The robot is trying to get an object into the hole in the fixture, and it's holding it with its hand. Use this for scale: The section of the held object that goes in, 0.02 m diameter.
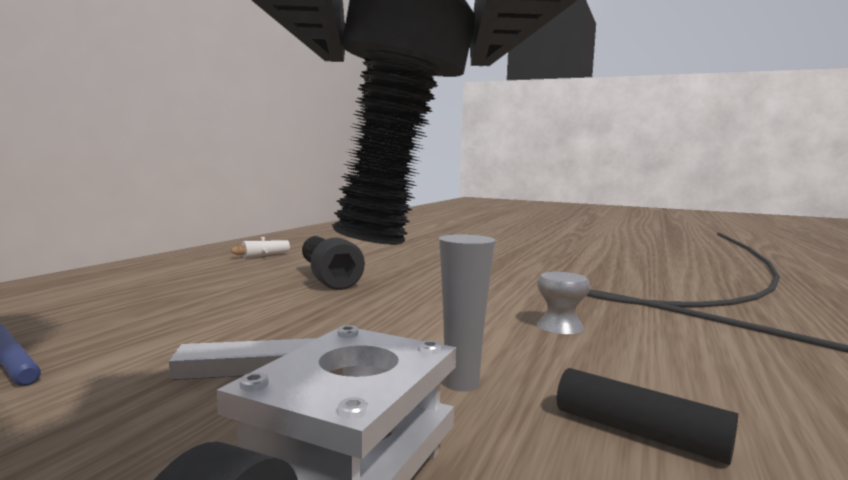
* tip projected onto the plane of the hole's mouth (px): (367, 347)
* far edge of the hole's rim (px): (359, 345)
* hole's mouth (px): (359, 359)
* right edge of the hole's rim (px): (398, 359)
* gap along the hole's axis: 30.6 mm
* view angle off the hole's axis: 67.6 degrees
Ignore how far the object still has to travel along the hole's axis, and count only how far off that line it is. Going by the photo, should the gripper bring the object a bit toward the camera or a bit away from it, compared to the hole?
A bit toward the camera, 8.6 mm.
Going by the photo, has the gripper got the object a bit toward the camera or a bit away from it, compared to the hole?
A bit away from the camera, 8.6 mm.
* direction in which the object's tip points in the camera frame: [-0.21, 0.97, 0.15]
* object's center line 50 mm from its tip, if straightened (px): (370, 35)
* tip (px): (368, 235)
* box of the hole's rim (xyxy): [318, 345, 398, 376]
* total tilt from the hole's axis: 10.5 degrees
